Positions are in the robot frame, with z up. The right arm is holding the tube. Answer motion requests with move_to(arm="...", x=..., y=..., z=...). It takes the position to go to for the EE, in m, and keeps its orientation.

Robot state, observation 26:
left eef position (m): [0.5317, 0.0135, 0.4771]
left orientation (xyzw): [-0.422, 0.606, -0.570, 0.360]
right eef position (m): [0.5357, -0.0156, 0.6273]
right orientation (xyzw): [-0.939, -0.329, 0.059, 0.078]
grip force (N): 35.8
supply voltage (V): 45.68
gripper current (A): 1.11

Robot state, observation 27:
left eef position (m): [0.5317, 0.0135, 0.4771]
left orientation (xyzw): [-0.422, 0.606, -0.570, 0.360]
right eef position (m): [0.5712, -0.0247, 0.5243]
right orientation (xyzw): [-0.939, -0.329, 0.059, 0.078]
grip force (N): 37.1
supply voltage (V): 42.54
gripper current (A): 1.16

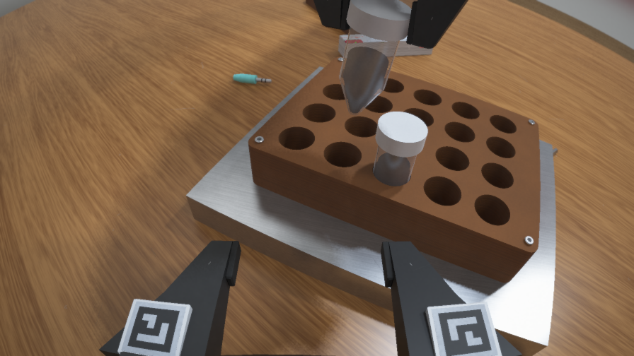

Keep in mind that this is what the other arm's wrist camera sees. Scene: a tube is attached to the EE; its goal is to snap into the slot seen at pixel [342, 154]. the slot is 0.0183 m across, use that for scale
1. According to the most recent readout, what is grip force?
37.1 N

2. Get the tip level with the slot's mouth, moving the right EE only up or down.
move_to(arm="right", x=0.5712, y=-0.0247, z=0.4935)
